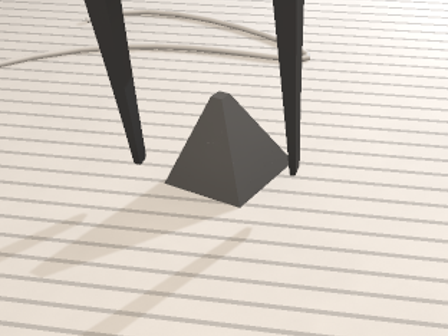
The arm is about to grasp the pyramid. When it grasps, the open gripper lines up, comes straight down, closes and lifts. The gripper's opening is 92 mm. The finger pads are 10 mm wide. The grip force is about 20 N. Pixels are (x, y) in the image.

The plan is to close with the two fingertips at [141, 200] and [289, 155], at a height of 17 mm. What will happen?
It slips out as the fingers close.
